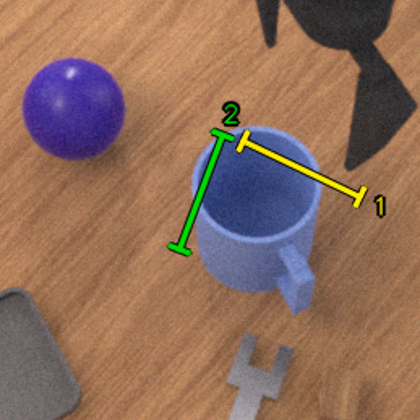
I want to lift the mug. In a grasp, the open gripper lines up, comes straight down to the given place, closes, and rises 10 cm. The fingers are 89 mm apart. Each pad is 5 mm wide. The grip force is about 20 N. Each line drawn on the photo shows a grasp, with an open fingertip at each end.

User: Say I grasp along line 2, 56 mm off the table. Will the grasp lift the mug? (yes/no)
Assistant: no
